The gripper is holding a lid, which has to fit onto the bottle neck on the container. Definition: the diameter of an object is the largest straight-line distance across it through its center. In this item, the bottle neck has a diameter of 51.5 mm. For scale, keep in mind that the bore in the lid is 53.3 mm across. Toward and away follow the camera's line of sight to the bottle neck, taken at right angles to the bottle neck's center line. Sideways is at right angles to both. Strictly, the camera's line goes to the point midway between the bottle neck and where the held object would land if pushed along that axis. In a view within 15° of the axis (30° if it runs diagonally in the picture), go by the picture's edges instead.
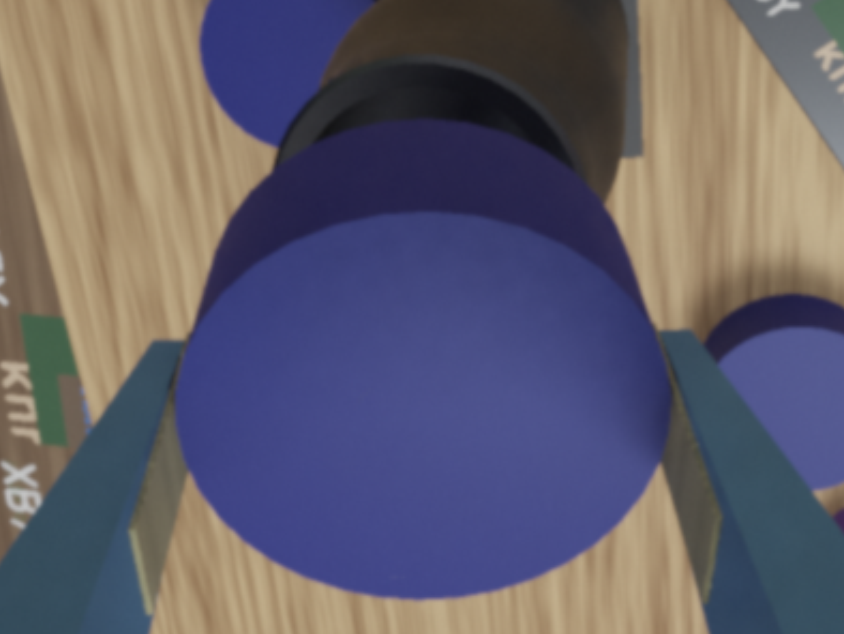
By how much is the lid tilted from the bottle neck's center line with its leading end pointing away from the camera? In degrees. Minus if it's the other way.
-3
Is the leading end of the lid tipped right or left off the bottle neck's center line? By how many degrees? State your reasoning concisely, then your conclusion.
Leading end at [421, 314]
20 mm back along its center line: [423, 409]
If it were straight, that would be at [390, 389]
The difference has a component of 38.2 px right
At about 8.58 px/mm, that's 38.2 / 8.58 = 4.5 mm
Its rear end leans asin(4.5 / 20) = 13° that way, so its leading end points left
Final answer: Left, 13°
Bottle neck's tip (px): [425, 219]
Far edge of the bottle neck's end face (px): [370, 343]
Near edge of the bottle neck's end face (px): [487, 77]
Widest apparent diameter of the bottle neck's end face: 315 px
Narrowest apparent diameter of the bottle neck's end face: 288 px
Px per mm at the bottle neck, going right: 6.4
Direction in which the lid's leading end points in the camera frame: [-0.01, -0.52, 0.85]
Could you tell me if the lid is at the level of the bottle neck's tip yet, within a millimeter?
No
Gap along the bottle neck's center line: 28.9 mm
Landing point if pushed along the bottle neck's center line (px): [454, 233]
